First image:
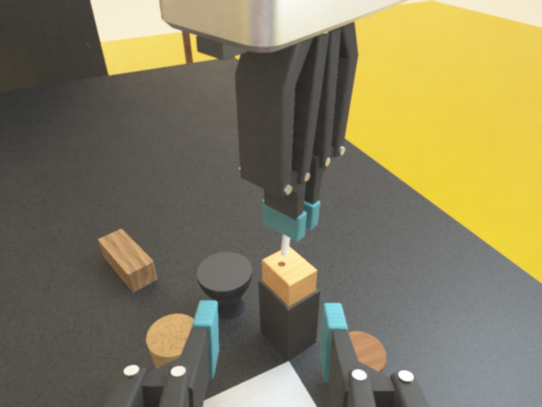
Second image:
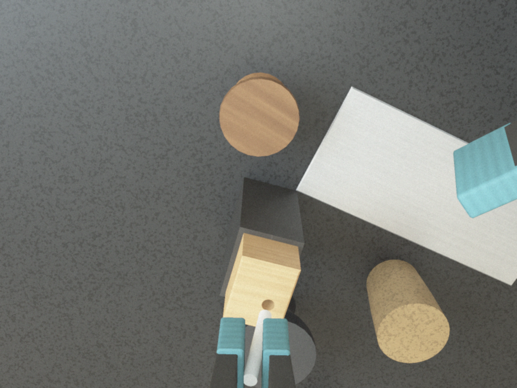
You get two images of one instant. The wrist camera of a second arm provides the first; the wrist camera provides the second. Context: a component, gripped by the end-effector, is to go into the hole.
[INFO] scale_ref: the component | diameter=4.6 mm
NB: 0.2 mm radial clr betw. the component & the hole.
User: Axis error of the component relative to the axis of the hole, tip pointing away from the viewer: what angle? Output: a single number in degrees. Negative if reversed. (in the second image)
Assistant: 1

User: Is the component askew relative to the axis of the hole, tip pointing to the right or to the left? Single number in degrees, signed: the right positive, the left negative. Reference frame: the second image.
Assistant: 8

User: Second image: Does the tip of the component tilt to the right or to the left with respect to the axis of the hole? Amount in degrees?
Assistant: right, 8°

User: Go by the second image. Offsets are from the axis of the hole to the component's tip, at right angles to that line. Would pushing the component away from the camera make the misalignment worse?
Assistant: No

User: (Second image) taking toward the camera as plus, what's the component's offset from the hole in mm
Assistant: +1.4 mm

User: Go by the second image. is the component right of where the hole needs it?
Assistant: no

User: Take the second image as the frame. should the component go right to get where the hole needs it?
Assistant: yes

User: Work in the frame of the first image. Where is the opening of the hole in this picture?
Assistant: (281, 264)

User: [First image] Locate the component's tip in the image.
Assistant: (284, 254)

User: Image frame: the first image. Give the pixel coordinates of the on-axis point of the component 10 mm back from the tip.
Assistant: (285, 241)

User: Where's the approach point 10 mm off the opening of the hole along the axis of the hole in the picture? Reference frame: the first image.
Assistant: (281, 252)

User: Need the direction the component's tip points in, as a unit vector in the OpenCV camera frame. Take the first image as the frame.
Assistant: [-0.08, 0.86, 0.50]

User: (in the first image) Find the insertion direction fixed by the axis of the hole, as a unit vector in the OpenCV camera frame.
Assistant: [0.01, 0.81, 0.59]

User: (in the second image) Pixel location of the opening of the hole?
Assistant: (268, 305)

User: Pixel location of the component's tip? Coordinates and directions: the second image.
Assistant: (265, 315)

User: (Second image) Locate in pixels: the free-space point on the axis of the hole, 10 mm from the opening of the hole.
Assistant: (268, 320)

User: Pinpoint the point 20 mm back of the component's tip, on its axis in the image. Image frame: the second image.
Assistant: (257, 349)

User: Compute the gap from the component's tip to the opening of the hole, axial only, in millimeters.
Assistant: 8.5 mm

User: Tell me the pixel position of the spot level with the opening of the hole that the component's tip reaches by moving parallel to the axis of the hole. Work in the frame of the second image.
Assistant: (265, 301)

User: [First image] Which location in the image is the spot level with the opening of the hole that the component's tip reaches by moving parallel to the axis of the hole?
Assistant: (284, 264)

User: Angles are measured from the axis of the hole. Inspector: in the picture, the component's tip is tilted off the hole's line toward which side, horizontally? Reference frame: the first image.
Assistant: Left

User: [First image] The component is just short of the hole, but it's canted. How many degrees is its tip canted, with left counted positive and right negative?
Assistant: +5°
